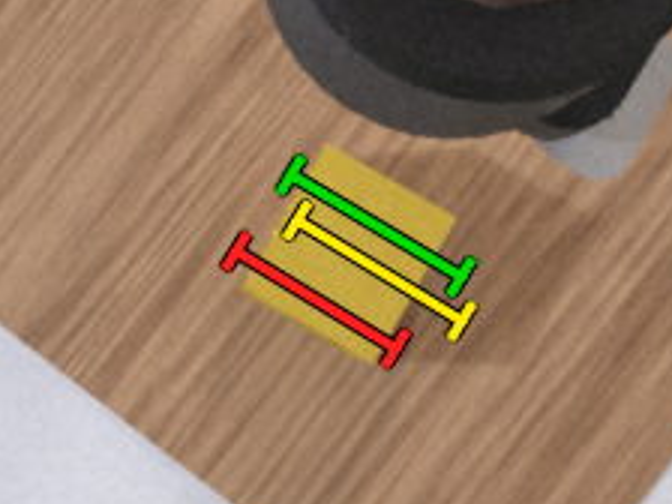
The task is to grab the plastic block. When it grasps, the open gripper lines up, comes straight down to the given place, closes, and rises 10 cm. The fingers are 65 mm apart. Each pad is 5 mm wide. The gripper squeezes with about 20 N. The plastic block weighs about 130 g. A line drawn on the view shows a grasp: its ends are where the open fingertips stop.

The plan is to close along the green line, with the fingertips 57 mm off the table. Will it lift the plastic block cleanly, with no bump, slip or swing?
No.
